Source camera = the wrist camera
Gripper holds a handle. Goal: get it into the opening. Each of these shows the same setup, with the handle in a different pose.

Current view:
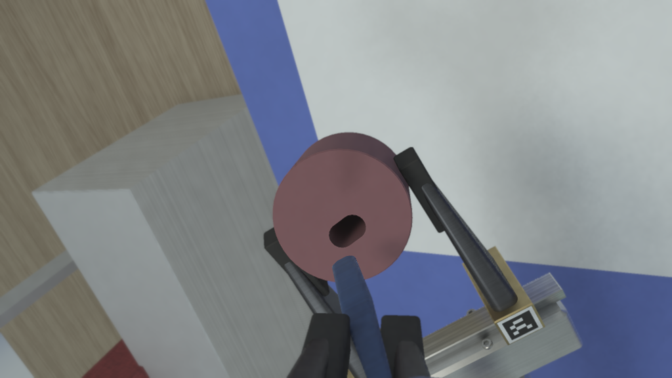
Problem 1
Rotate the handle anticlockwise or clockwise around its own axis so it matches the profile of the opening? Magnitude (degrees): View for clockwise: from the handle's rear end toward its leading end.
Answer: 13° anticlockwise

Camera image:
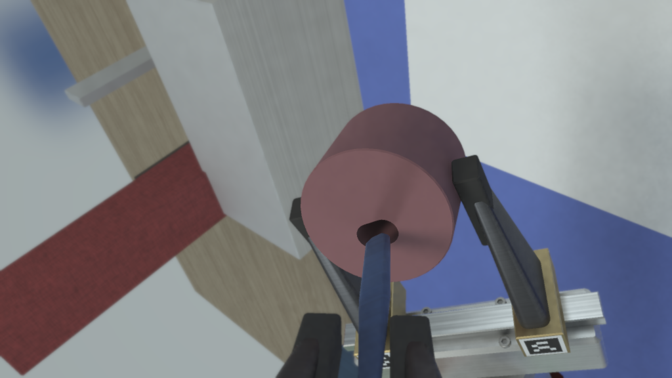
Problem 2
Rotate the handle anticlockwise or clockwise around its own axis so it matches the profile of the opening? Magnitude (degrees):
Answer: 1° clockwise

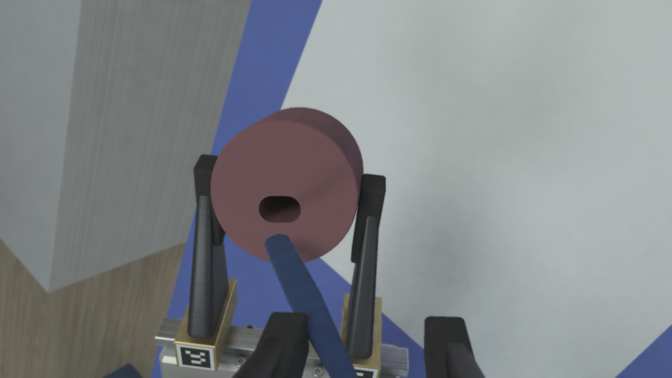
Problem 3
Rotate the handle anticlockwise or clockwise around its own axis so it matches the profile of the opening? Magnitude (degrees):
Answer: 14° clockwise

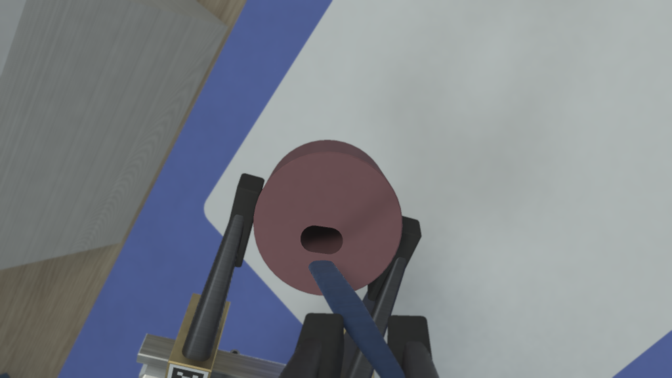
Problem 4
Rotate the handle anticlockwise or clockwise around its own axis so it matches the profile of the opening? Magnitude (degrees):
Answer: 10° clockwise

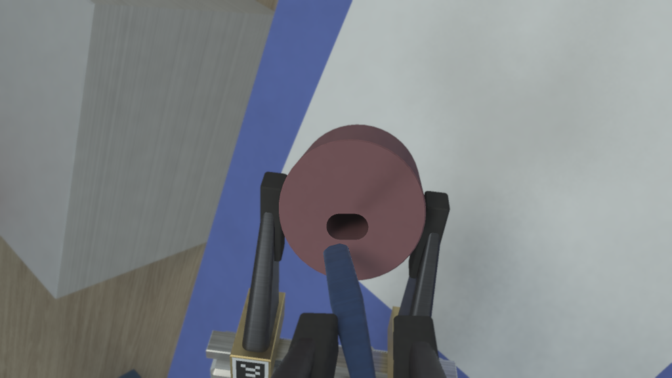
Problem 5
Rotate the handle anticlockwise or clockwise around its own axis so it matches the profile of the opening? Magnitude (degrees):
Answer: 13° clockwise

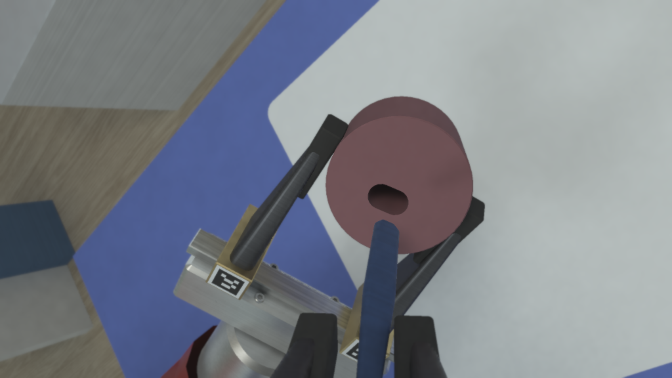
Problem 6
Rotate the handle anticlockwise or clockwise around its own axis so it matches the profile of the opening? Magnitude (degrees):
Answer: 0°

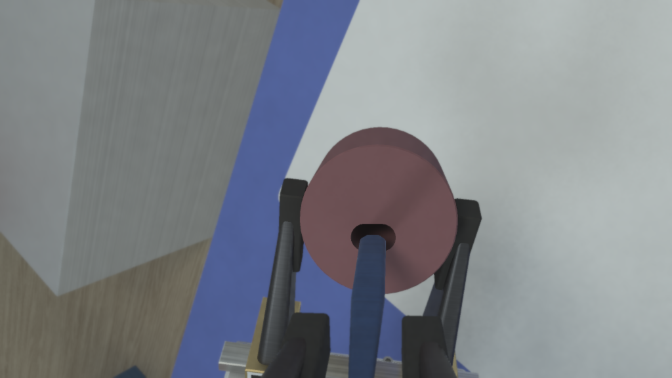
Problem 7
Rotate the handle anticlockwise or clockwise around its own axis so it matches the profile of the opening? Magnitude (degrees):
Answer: 0°

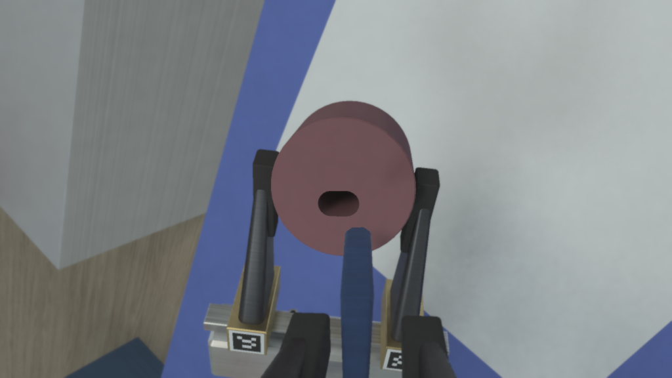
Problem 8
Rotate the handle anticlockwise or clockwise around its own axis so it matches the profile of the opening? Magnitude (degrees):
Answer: 0°
